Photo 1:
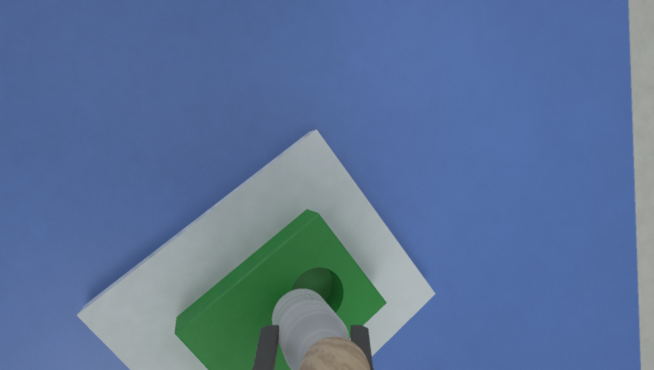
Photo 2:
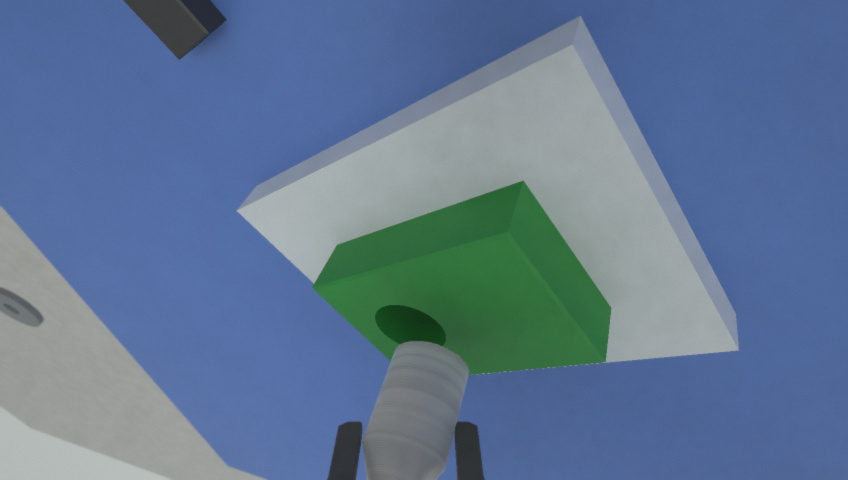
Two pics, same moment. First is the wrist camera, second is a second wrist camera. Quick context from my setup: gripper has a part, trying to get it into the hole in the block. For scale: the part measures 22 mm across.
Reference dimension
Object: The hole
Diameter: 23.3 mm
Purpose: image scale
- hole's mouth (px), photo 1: x=317, y=295
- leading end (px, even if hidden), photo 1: x=300, y=316
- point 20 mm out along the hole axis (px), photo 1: x=332, y=310
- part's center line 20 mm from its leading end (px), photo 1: x=312, y=336
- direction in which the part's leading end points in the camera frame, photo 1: [-0.27, -0.02, 0.96]
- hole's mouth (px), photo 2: x=410, y=328
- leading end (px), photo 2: x=431, y=362
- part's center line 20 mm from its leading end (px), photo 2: x=411, y=428
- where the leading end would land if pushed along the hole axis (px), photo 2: x=442, y=330
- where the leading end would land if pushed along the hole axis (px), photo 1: x=293, y=307
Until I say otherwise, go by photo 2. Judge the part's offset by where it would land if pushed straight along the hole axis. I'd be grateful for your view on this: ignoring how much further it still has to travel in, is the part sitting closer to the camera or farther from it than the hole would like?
closer
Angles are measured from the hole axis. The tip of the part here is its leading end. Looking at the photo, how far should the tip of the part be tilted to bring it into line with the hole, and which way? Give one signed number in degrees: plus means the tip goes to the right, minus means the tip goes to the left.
2.4°
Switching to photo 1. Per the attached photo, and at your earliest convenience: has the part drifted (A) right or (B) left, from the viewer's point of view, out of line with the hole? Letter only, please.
B
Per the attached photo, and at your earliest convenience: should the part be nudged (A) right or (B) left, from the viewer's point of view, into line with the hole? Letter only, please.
A
